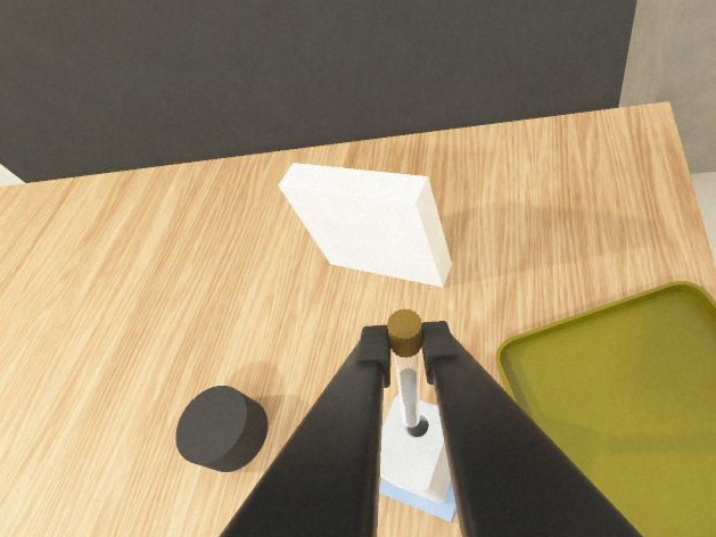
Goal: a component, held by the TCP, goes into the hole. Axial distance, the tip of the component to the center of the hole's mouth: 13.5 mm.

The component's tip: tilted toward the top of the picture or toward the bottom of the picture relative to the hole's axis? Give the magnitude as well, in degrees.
down, 1°
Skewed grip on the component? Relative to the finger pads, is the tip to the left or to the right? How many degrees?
0°
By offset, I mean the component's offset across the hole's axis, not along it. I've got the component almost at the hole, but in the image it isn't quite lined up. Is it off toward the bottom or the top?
bottom
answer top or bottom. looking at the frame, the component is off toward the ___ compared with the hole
bottom
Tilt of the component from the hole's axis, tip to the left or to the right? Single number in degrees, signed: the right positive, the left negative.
-12
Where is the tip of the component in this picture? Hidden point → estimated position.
(411, 419)
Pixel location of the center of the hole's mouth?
(417, 425)
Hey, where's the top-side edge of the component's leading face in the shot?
(411, 411)
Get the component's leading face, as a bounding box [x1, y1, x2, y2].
[403, 411, 419, 427]
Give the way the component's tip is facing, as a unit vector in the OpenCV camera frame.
[0.03, 0.55, 0.83]
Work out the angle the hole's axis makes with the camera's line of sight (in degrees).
20°
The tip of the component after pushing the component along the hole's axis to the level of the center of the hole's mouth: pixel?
(417, 426)
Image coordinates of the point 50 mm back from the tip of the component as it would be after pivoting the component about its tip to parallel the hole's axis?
(380, 381)
